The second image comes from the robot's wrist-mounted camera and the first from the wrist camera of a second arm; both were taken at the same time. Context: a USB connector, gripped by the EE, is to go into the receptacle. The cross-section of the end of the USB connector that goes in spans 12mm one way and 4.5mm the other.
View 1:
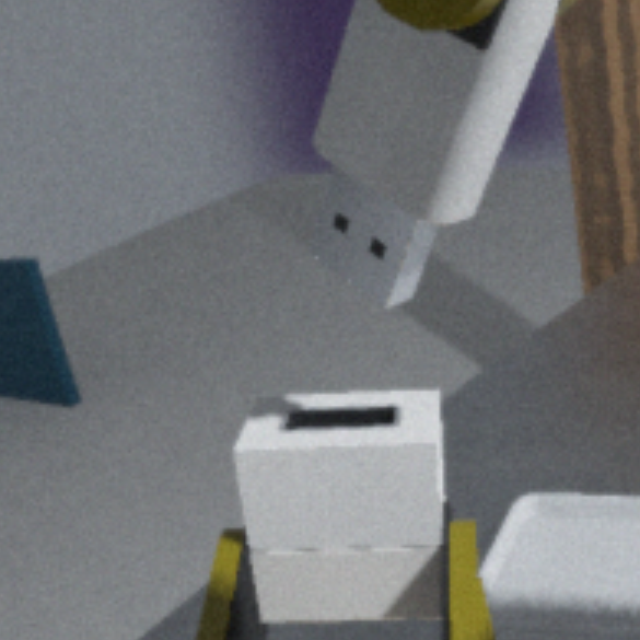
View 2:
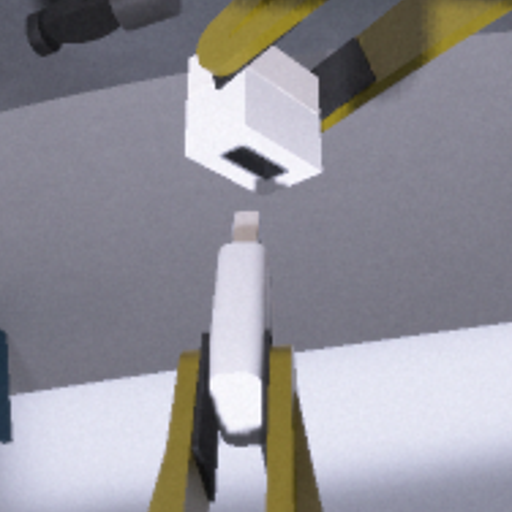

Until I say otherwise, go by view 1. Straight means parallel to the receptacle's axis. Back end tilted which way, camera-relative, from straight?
Toward the camera.
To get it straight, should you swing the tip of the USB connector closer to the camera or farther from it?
closer
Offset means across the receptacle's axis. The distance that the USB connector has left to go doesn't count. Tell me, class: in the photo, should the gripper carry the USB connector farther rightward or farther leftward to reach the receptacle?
It should carry it farther leftward.
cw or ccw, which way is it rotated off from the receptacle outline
cw
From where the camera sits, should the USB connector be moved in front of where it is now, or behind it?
behind
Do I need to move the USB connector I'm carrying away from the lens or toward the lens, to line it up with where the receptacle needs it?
I need to move it away from the lens.
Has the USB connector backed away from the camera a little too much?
No
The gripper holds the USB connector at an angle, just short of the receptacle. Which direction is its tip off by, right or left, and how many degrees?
Left, 18 degrees
